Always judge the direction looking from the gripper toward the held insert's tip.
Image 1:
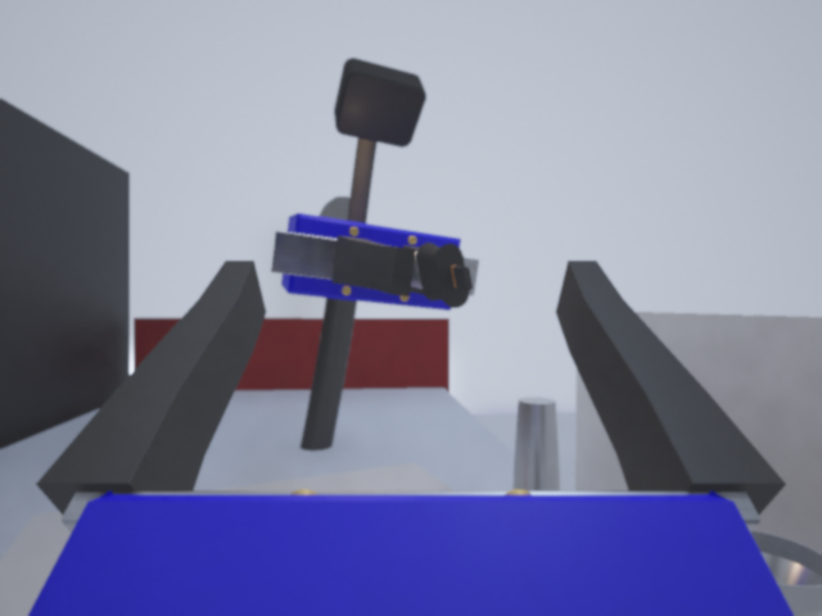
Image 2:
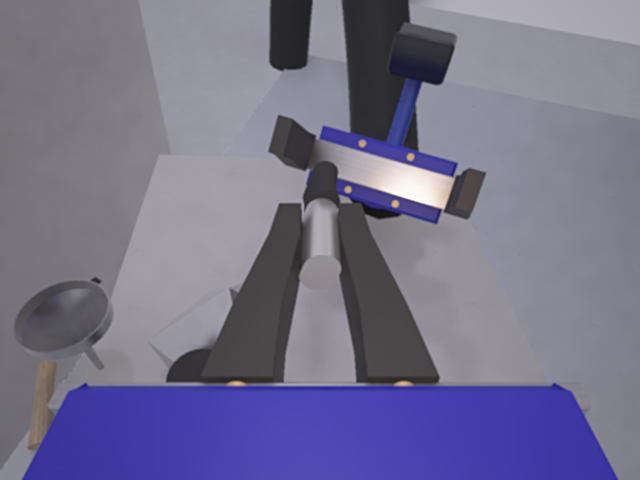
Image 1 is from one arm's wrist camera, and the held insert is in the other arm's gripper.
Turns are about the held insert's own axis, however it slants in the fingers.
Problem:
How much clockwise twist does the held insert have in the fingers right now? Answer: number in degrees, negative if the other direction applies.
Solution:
20
